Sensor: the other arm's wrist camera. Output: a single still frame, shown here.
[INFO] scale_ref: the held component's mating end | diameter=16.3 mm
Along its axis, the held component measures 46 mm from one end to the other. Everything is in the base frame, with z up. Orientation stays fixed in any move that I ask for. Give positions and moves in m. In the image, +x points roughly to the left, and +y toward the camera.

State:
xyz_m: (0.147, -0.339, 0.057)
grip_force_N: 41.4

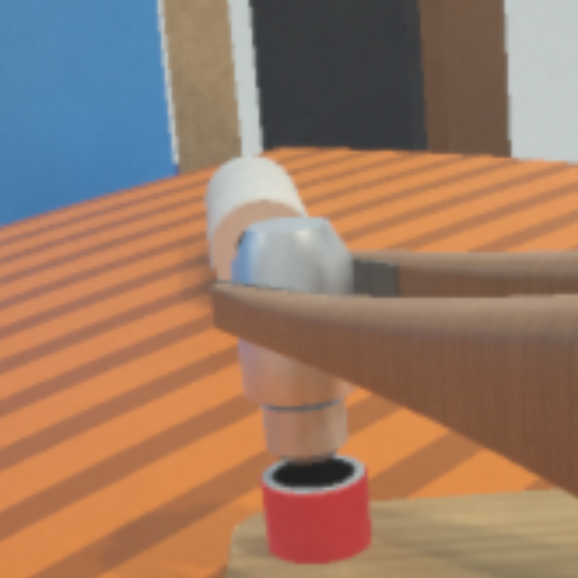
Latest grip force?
41.4 N
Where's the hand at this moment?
(0.147, -0.339, 0.057)
